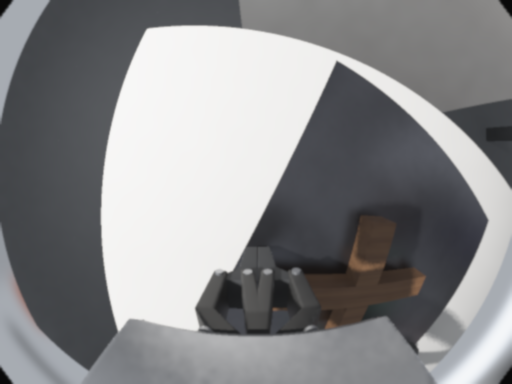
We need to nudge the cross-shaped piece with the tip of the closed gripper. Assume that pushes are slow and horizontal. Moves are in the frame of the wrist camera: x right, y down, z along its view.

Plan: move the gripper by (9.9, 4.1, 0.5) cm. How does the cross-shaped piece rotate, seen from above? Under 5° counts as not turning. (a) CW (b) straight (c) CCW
b
